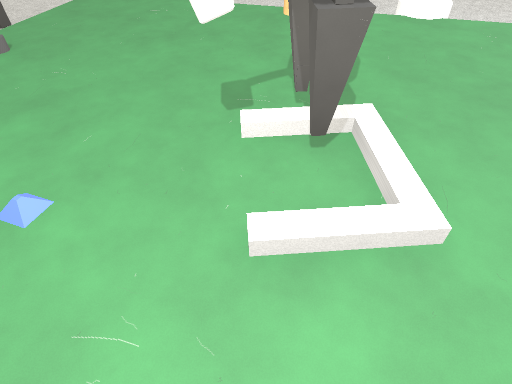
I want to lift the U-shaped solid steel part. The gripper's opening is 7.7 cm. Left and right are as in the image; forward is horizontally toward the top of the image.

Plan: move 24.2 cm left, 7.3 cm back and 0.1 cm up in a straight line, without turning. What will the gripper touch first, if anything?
Nothing
